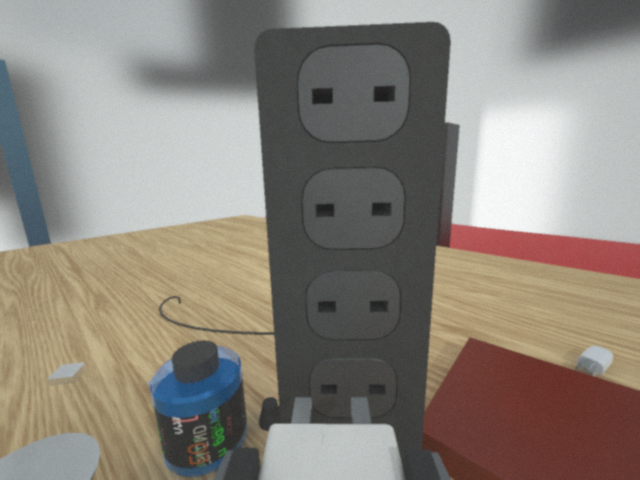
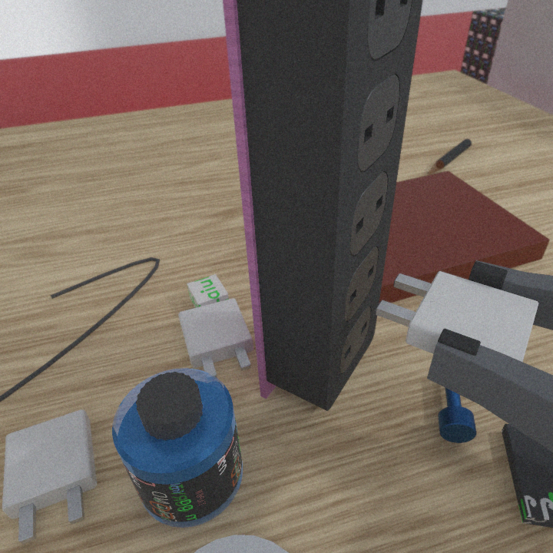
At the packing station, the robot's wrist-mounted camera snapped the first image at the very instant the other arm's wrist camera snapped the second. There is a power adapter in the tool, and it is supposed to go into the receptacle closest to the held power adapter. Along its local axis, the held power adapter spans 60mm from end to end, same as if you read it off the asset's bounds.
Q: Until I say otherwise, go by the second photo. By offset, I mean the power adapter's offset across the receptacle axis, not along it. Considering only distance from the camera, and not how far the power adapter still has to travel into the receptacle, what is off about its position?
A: It is too close to the camera
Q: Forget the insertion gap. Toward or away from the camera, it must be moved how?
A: Away from the camera
